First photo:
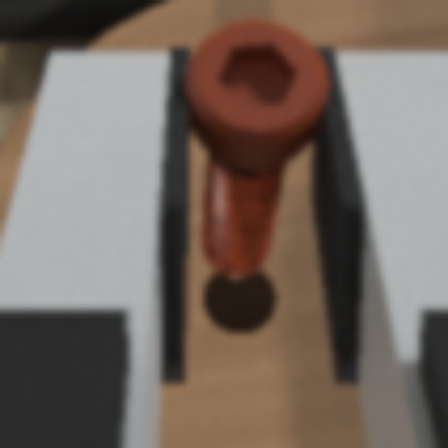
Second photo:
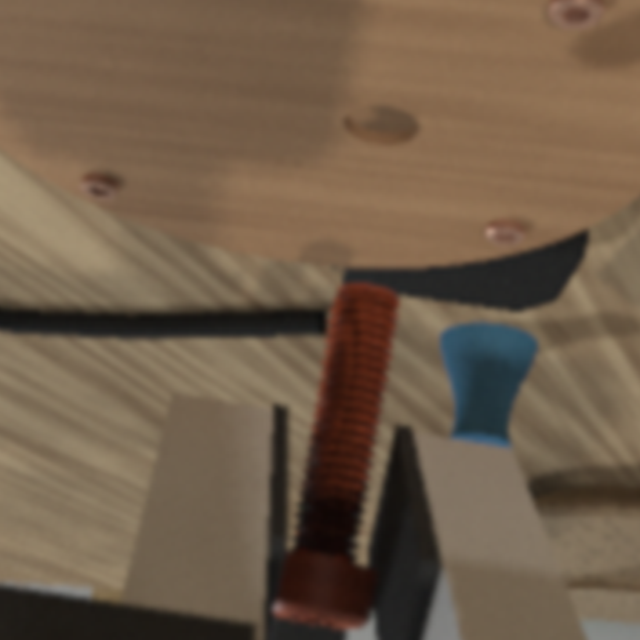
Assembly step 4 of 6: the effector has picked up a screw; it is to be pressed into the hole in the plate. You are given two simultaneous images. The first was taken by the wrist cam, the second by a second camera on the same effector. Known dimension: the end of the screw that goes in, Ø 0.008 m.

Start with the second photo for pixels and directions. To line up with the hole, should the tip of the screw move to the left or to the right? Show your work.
Tip at [368, 295], hole at [381, 125]
Gap along the axis ≈ 23.4 mm
Pushed straight in, it lands at [390, 122]
Its miss has a component of 7.9 px to the right
Scale that way ≈ 8.07 px/mm
Offset = 7.9 / 8.07 = 1.0 mm
=> Left
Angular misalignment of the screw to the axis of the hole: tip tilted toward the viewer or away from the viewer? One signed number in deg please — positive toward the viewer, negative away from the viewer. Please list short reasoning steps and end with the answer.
If it were straight, the screw would be seen about 67° from end-on
It's seen about 71° from end-on
Its rear end leans 71 - 67 = 4° away from the viewer, so its tip points toward the viewer
=> +4
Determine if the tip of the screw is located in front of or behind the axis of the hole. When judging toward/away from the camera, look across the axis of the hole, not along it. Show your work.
The second photo: tip at [368, 295], hole at [381, 125]
The first photo: tip at [235, 244], hole at [239, 296]
Let g be the gap along the axis, d the offset away from the second photo's camera, and s the offset to the right in the second photo
s ≈ 1.0 mm
In the second photo it looks 19.6 mm out along the axis: 0.86 g + 0.51 d = 19.6
In the first photo it looks 5.6 mm out along the axis: 0.29 g + 0.94 d - 0.18 s = 5.6
Solving: g = 23.4 mm, d = -1.1 mm
=> In front
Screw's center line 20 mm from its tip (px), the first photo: [246, 163]
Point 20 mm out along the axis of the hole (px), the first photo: [242, 243]
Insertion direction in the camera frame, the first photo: [0.00, 0.51, 0.86]
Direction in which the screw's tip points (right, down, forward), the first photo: [-0.04, 0.57, 0.82]
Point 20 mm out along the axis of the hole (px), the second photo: [363, 271]
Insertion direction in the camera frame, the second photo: [0.14, -0.92, 0.36]
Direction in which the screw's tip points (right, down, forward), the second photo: [0.18, -0.94, 0.29]
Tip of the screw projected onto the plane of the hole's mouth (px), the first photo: [233, 306]
